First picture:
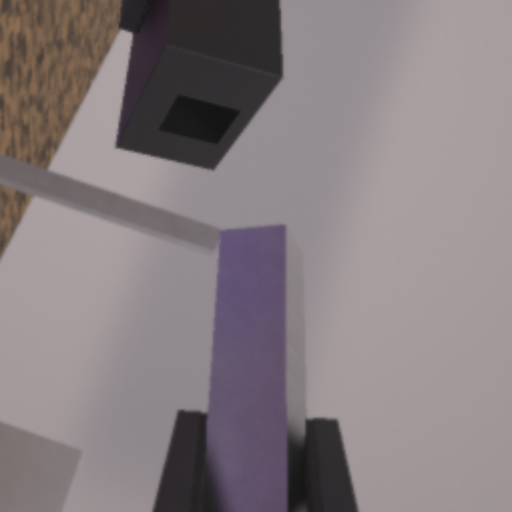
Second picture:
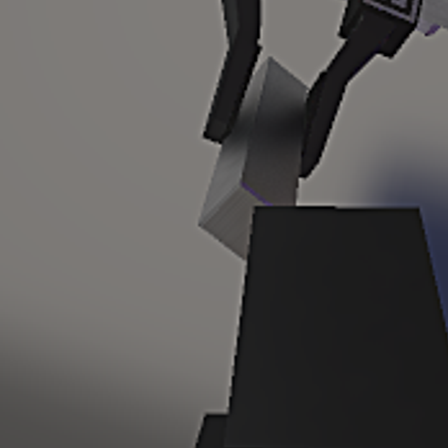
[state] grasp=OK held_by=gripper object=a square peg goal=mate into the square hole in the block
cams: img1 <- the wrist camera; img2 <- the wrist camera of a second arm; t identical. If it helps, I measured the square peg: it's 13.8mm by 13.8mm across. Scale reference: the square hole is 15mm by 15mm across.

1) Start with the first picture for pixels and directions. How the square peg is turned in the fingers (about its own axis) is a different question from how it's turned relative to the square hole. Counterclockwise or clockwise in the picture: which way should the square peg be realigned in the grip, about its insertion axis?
clockwise
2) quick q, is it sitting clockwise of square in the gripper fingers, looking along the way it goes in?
no
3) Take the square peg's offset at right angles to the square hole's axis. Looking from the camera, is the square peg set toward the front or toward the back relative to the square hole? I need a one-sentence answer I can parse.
It is set toward the back.
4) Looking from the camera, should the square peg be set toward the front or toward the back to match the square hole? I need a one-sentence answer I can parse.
It should be set toward the front.
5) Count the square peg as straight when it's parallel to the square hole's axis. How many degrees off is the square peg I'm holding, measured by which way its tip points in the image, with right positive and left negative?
2°
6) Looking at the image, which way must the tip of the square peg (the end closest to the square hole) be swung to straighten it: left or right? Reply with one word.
left
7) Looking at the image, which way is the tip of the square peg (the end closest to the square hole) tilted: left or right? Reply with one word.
right
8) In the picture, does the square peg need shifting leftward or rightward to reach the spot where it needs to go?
It needs shifting leftward.
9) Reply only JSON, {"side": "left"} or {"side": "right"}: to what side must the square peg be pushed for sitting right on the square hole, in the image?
{"side": "left"}
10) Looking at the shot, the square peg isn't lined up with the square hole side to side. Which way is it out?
Right
